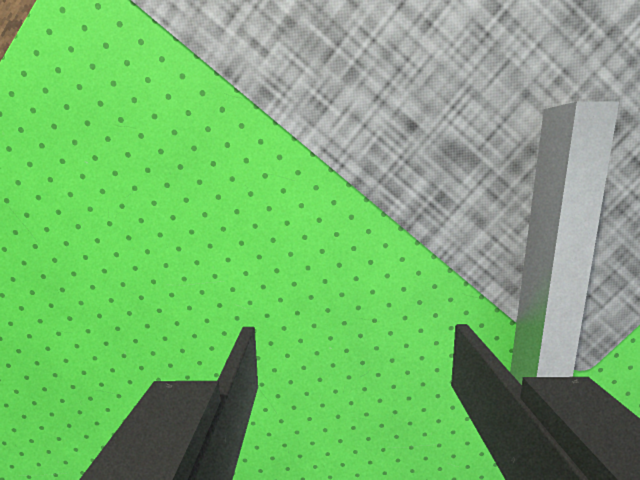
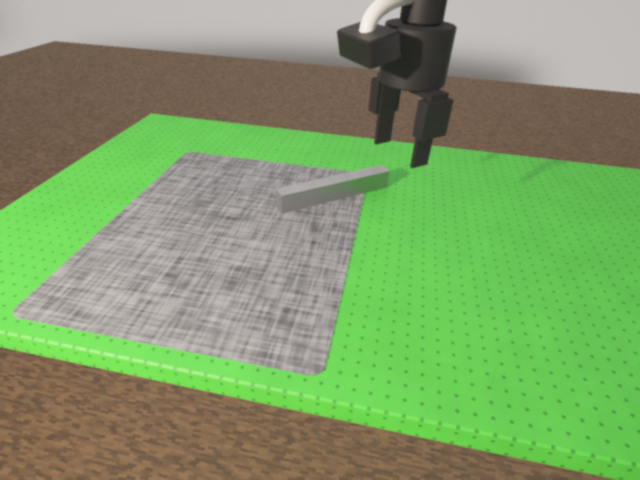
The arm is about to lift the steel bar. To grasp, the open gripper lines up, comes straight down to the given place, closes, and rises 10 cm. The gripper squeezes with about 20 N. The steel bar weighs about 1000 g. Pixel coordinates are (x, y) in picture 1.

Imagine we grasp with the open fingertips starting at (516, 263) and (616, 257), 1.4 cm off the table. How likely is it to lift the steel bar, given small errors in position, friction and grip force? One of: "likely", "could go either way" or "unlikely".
likely
